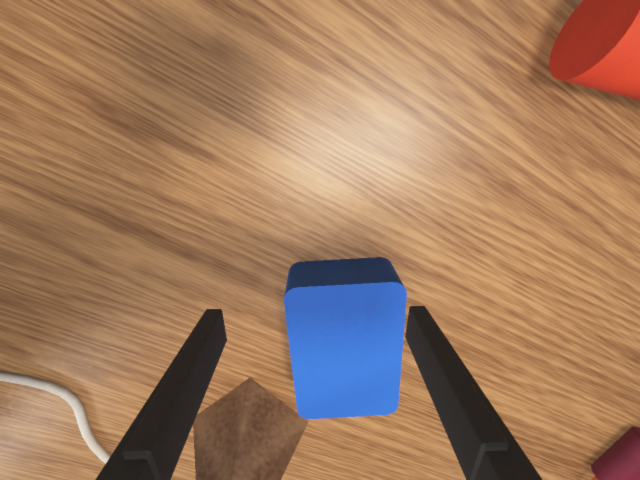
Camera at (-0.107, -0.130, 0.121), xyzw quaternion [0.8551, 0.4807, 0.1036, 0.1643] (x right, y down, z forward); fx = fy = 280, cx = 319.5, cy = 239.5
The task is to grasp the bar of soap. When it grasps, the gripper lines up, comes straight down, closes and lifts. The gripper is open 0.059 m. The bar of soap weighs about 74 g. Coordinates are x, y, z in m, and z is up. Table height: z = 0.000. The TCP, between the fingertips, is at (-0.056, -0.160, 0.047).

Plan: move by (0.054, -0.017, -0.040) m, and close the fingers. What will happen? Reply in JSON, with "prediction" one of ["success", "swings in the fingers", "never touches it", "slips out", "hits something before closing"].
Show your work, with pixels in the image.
Open fingertips: (286, 359) and (397, 357)
Their height above the table: 0.007 m
Way in: clear.
The fingers overlap it by 0.016 m from their tips.
Width at the pads: 0.050 m
Once gripped, the pads press on it head-on.
Weight: about 74 g
Center of mass: (344, 340), 0.016 m horizontally from the middle of where it's gripped
The pads can hold that.
Answer: {"prediction": "success"}

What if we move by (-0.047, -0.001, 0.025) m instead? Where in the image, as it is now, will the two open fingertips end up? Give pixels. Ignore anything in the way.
(22, 241) and (339, 237)

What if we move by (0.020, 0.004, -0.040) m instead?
(282, 294) and (405, 292)

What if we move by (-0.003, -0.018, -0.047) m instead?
(219, 272) and (340, 270)

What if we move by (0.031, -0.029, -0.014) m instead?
(226, 383) and (365, 380)
